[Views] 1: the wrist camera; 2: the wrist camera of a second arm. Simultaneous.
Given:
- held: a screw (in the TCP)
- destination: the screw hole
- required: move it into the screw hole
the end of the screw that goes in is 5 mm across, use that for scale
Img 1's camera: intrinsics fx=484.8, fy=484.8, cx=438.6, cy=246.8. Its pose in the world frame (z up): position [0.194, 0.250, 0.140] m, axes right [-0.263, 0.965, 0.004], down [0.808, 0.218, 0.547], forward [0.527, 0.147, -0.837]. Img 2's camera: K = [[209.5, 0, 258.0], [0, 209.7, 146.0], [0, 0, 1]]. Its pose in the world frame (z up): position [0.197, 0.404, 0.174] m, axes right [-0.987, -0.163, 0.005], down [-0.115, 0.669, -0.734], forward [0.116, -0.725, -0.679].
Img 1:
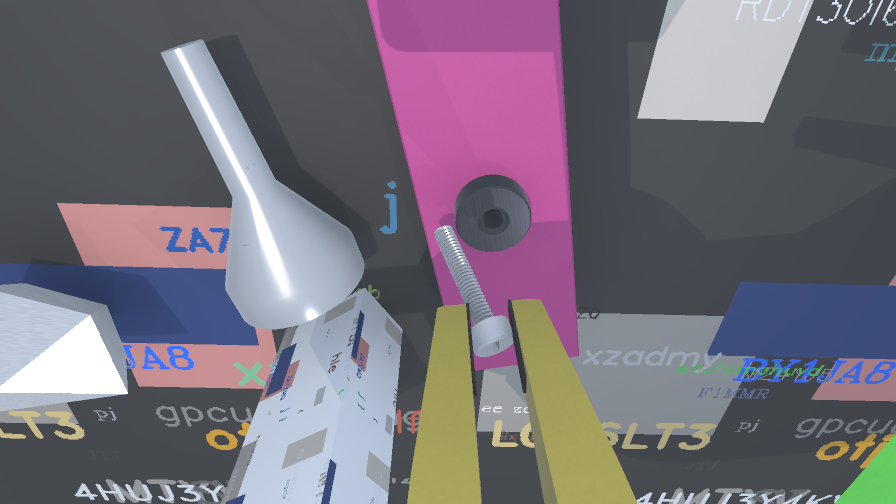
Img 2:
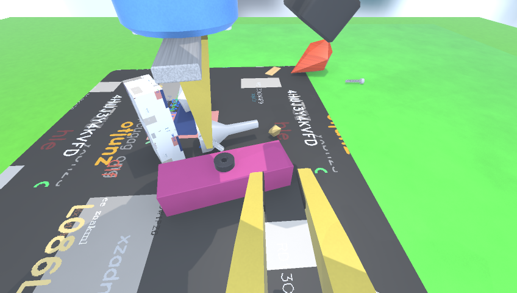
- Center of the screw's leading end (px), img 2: [221, 149]
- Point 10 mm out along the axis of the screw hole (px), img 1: [497, 243]
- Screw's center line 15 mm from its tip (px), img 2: [213, 142]
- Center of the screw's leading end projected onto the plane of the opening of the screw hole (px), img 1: [442, 228]
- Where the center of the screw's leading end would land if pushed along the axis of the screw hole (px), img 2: [222, 150]
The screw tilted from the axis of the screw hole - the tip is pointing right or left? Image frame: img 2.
Right
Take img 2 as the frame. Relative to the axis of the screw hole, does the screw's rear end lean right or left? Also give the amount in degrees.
Left, 25°
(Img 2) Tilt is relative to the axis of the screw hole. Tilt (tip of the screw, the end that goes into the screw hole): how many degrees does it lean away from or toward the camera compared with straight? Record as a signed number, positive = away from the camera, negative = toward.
19°
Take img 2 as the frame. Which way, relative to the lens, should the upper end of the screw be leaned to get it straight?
Away from the lens
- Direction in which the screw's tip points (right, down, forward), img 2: [0.34, 0.37, 0.86]
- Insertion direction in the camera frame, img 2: [-0.01, 0.73, 0.68]
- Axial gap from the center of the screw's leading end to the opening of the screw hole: 1.3 mm
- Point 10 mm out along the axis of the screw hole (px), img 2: [222, 151]
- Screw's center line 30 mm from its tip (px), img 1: [492, 338]
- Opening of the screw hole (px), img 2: [224, 159]
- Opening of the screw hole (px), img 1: [493, 221]
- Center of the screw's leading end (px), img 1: [442, 231]
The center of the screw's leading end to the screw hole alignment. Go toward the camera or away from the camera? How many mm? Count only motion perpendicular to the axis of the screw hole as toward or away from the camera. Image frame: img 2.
Toward, 12.6 mm
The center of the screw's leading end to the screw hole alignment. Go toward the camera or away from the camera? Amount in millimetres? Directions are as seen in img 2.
Toward, 12.6 mm
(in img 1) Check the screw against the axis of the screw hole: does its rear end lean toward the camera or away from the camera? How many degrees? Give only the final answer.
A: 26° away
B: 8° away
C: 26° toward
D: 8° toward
A
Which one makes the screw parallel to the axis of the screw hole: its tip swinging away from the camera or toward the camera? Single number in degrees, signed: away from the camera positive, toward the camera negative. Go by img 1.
+26
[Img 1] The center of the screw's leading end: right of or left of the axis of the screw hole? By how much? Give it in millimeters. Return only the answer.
Left, 12.6 mm
